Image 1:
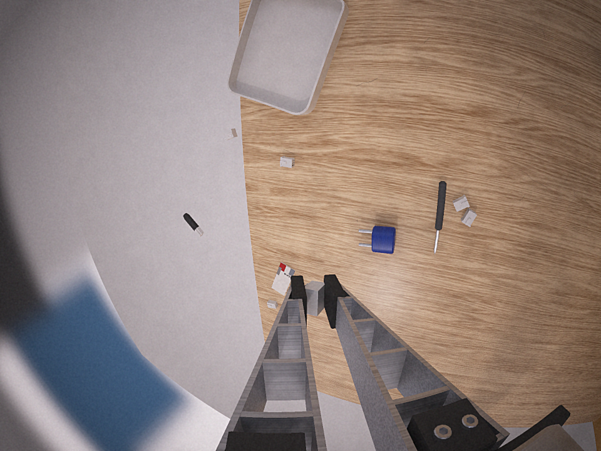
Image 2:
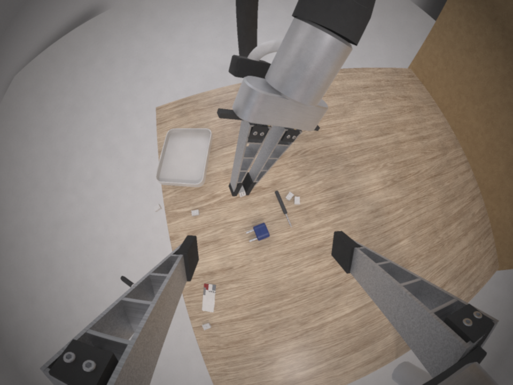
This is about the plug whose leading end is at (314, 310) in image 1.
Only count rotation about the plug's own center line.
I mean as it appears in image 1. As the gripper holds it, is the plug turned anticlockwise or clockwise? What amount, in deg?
30° clockwise
